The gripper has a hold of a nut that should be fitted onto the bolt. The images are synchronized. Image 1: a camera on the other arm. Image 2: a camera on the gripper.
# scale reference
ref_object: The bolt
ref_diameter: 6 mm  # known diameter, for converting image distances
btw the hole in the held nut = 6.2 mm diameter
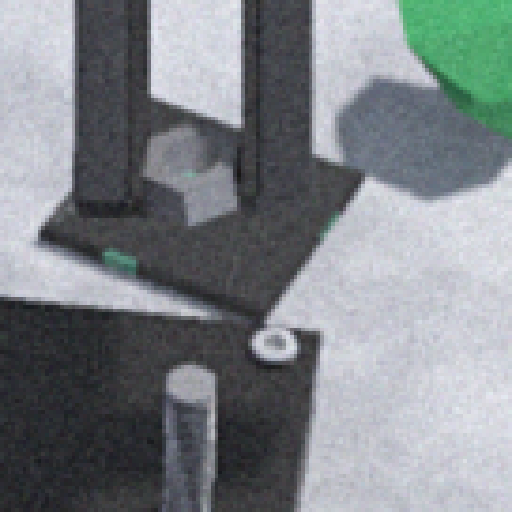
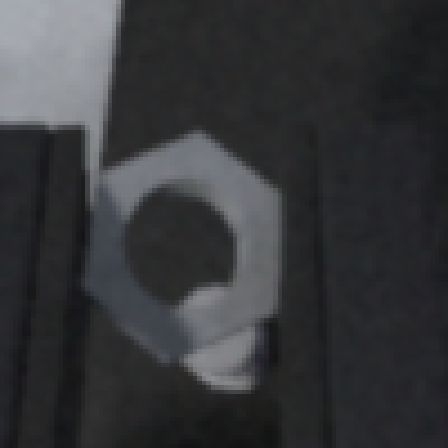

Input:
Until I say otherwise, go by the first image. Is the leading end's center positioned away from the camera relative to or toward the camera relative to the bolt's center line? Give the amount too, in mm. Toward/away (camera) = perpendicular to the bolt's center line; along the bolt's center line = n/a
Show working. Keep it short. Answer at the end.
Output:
Leading end at [197, 191], bolt at [190, 383]
Gap along the axis ≈ 31.0 mm
Pushed straight on, it lands at [190, 391]
Its miss has a component of 8.8 px toward the camera
Scale that way ≈ 6.38 px/mm
Offset = 8.8 / 6.38 = 1.4 mm
Final answer: Toward, 1.4 mm

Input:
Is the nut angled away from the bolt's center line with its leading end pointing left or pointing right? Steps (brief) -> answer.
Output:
Leading end at [197, 191]
10 mm back along its center line: [185, 121]
If it were straight, that would be at [199, 120]
The difference has a component of 14.2 px left
At about 9.67 px/mm, that's 14.2 / 9.67 = 1.5 mm
Its back end leans asin(1.5 / 10) = 9° that way, so its leading end points right
Final answer: Right
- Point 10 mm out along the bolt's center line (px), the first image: [192, 321]
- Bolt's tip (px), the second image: [215, 329]
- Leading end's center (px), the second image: [179, 254]
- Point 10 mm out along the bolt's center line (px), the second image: [205, 316]
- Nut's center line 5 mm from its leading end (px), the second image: [186, 242]
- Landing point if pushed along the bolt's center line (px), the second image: [215, 307]
